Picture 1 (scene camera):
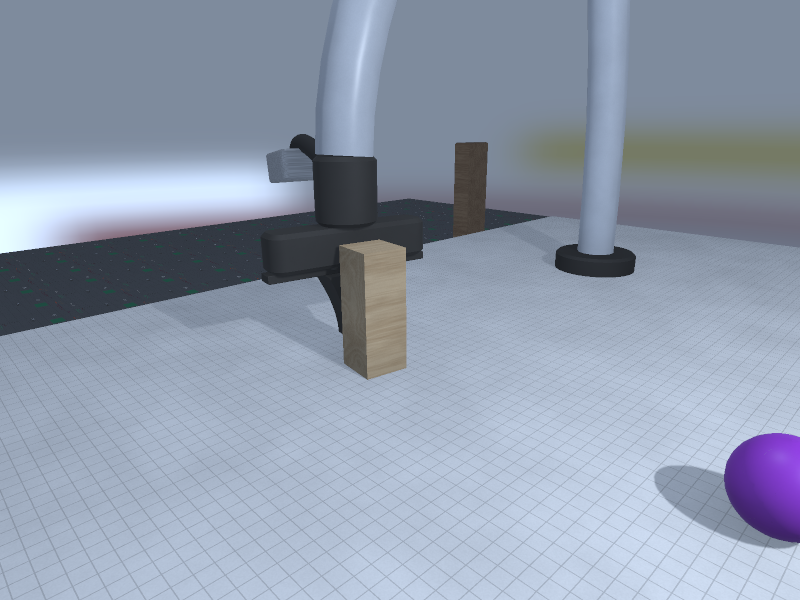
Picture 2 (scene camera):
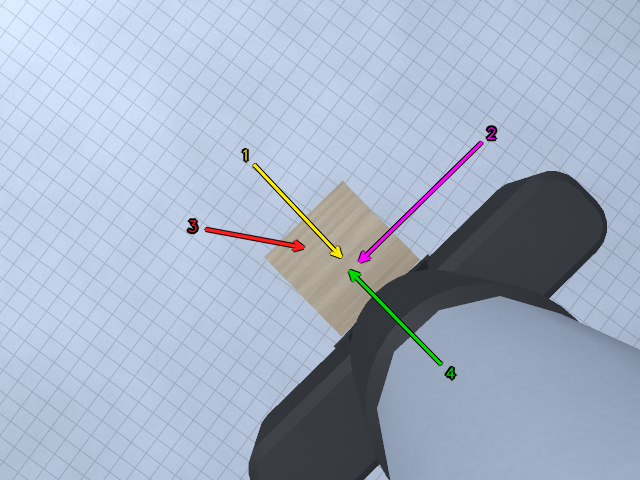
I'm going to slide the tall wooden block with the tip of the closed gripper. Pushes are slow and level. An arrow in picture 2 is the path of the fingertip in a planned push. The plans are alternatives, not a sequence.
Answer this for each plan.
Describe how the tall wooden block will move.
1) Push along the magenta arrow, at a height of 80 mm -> It starts to tip over.
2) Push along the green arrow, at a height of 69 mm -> It starts to tip over.
